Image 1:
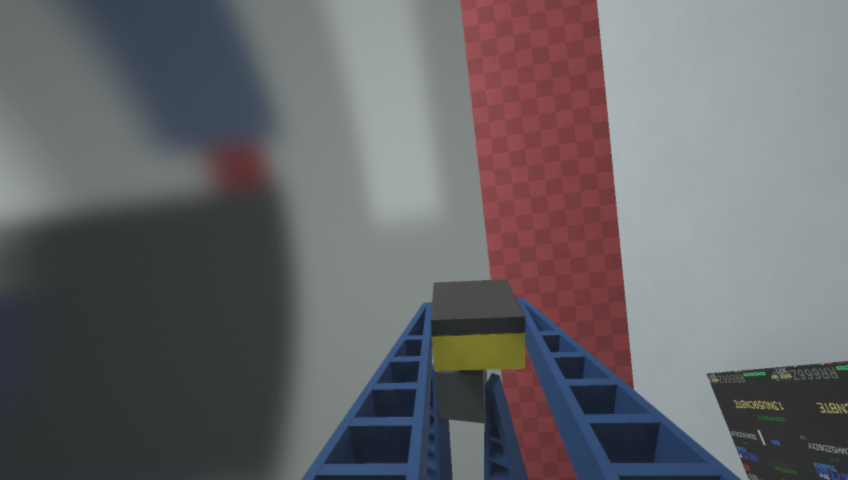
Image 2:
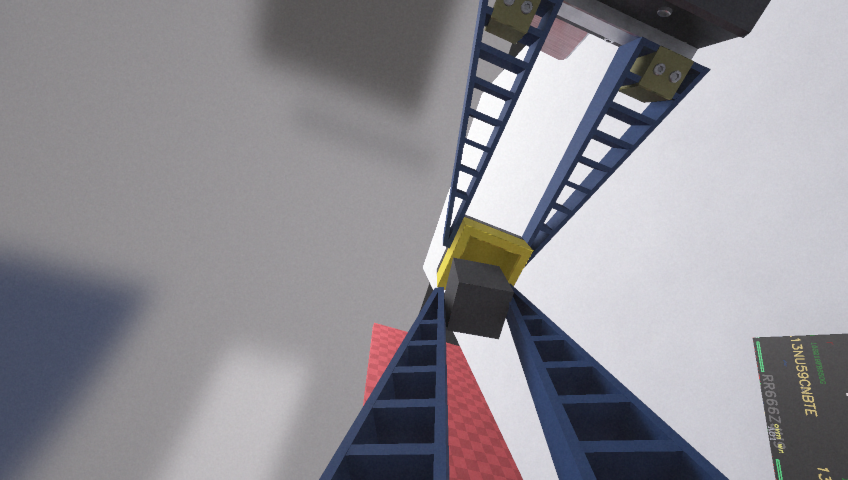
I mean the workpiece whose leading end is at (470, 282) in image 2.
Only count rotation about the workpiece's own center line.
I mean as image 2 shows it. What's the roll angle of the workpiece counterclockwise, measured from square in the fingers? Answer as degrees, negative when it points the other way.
-16
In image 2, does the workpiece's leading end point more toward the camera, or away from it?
away
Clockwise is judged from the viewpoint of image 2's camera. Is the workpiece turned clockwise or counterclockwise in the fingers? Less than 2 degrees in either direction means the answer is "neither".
clockwise
